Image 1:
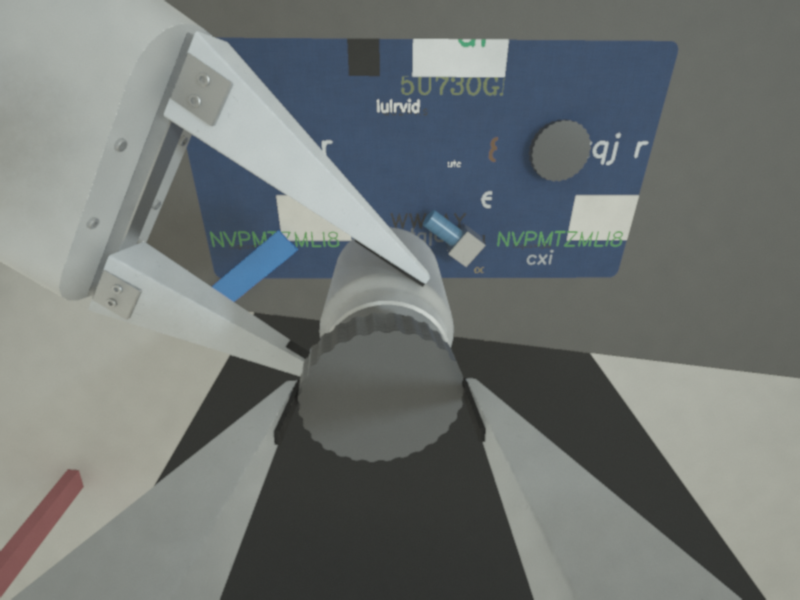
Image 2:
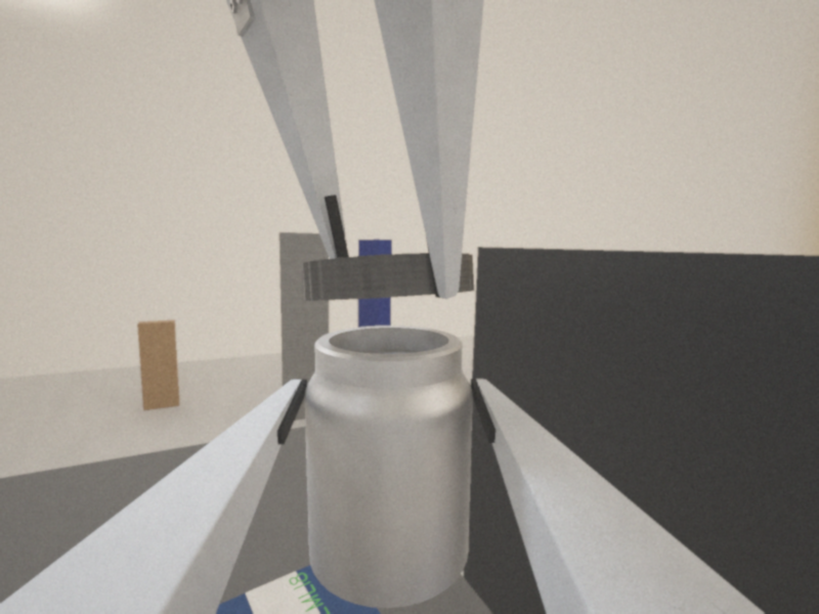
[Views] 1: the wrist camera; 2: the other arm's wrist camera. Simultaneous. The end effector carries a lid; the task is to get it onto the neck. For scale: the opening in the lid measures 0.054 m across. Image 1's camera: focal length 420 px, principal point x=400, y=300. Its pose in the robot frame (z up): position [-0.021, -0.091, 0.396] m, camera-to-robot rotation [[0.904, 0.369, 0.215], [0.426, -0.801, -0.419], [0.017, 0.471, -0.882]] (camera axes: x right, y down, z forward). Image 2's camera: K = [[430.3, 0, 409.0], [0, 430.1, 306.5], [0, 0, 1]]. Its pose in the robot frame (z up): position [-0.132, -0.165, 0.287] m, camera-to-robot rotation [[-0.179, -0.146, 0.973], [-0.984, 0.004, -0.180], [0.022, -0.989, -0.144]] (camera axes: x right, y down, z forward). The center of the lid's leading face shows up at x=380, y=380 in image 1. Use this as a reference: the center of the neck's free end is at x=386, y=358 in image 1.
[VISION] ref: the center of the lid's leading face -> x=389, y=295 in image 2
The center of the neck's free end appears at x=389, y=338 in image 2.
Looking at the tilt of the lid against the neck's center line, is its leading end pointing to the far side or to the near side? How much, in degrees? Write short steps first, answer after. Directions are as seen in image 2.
If it were straight, the lid would be seen about 83° from end-on
It's seen about 89° from end-on
Its back end leans 89 - 83 = 6° to the far side, so its leading end points to the near side
So: 6 deg to the near side

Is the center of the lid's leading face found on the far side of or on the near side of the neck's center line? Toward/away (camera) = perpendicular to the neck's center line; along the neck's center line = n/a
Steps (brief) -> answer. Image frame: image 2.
Image 2: leading end at x=389, y=295, neck at x=389, y=338
Image 1: leading end at x=380, y=380, neck at x=386, y=358
Let g be the gap along the axis, d the offset away from image 2's camera, and s the offset to the right in image 2
s ≈ 0.2 mm
In image 2 it looks 15.5 mm out along the axis: 0.98 g + 0.22 d = 15.5
In image 1 it looks -2.6 mm across the axis (right is positive): 0.85 d - 0.53 s = -2.6
Solving: g = 16.5 mm, d = -2.9 mm
So: Near side

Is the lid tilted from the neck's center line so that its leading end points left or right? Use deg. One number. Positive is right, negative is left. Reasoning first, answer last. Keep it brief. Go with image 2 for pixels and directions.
Leading end at x=389, y=295
10 mm back along its center line: x=388, y=266
If it were straight, that would be at x=389, y=266
The difference has a component of 1.7 px left
At about 2.85 px/mm, that's 1.7 / 2.85 = 0.6 mm
Its back end leans asin(0.6 / 10) = 3° that way, so its leading end points right
So: 3
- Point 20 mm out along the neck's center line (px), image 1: x=386, y=389
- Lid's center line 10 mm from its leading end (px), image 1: x=382, y=397
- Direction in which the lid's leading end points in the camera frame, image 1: [-0.14, -0.46, 0.88]
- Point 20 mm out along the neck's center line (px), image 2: x=389, y=284
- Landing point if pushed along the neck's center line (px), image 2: x=389, y=340
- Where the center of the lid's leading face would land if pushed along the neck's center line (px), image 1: x=380, y=355
